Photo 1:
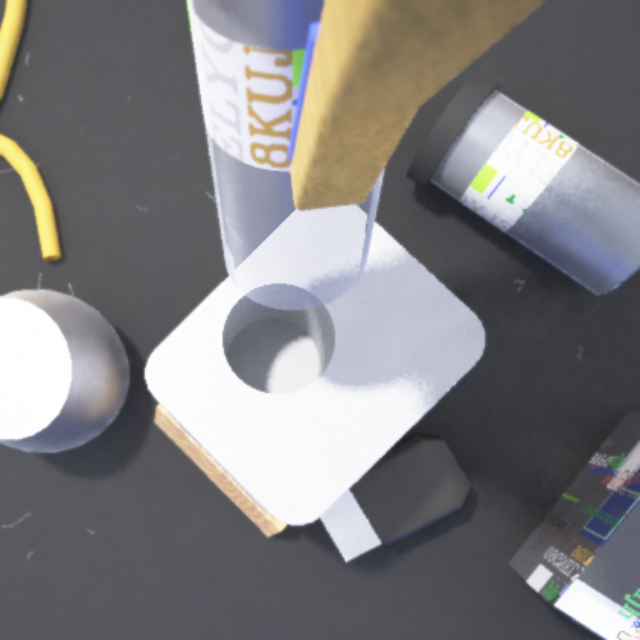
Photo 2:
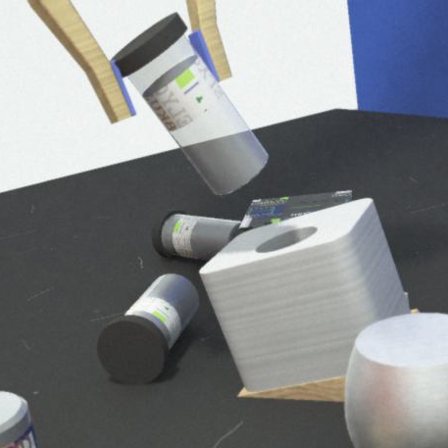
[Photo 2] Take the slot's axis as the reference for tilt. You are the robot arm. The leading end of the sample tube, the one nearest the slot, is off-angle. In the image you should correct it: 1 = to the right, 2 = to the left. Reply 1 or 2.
2
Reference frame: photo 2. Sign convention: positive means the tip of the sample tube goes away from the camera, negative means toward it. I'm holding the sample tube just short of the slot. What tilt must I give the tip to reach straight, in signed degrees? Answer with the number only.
-11
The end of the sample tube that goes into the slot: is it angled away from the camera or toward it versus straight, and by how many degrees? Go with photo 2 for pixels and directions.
Away from the camera, 11°
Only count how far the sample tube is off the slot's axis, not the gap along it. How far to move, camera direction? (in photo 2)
2.0 mm away from the camera.
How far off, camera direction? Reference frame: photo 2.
2.0 mm too close to the camera.
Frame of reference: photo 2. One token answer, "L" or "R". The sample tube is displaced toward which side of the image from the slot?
L
